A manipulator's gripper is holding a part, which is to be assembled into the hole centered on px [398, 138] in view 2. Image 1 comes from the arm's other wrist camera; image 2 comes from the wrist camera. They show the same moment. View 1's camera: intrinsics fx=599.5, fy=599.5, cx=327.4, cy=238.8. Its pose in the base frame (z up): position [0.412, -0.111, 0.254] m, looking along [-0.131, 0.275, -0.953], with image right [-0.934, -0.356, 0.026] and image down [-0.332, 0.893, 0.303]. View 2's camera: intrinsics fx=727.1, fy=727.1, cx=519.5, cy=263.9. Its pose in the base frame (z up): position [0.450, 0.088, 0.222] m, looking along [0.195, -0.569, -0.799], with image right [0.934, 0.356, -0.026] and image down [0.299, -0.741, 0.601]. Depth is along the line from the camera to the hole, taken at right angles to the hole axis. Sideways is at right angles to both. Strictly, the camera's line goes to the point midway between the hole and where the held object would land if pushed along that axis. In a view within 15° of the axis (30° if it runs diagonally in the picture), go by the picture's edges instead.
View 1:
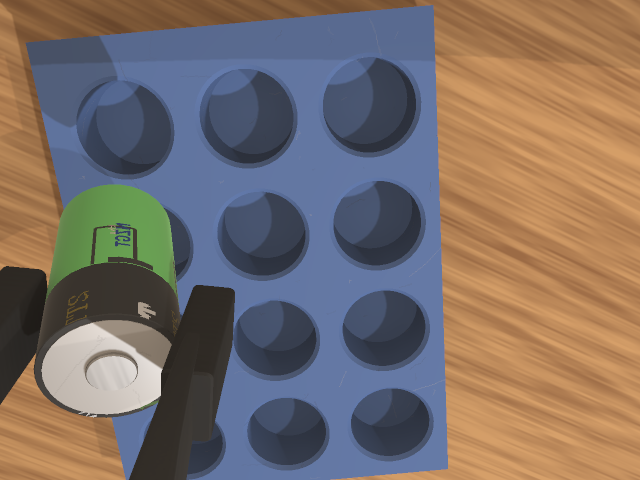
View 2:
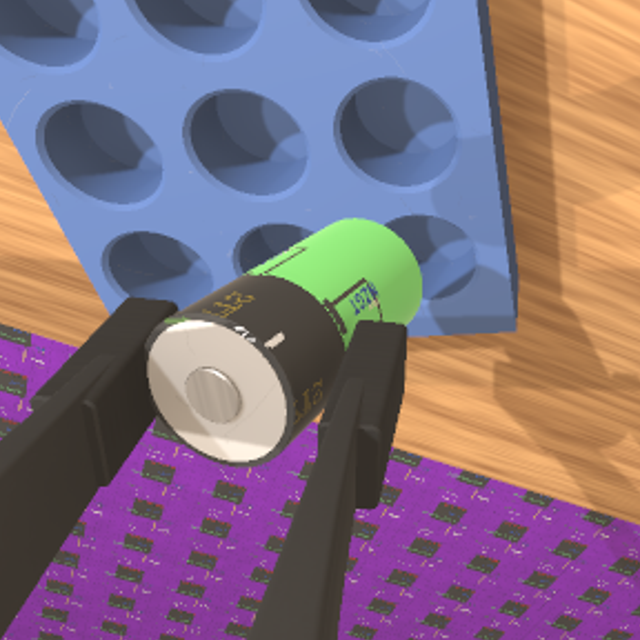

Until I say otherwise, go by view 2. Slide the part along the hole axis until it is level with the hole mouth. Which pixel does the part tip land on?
(391, 194)

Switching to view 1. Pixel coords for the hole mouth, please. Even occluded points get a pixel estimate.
(144, 246)

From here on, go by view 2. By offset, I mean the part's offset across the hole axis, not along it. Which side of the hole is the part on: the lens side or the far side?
the far side

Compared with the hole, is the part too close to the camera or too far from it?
Too far

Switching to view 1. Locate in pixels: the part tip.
(116, 230)

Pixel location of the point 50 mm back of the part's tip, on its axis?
(113, 337)

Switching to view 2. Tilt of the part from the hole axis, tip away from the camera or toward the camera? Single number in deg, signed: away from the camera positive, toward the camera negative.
10

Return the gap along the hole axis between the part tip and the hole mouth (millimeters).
42.0 mm

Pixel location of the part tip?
(364, 278)

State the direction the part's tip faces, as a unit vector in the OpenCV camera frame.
[0.26, -0.34, 0.90]

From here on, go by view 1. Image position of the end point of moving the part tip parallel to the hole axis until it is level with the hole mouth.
(150, 198)

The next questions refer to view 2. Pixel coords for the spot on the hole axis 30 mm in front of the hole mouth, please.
(379, 191)

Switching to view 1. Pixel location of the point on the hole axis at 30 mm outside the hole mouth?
(121, 274)

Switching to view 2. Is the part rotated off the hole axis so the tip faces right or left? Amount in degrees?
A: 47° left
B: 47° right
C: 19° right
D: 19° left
C

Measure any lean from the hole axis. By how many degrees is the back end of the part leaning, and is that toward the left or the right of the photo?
19°, toward the left.

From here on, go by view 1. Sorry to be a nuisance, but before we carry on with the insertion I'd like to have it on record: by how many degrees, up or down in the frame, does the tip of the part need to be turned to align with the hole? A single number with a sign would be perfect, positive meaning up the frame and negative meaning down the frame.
-16°
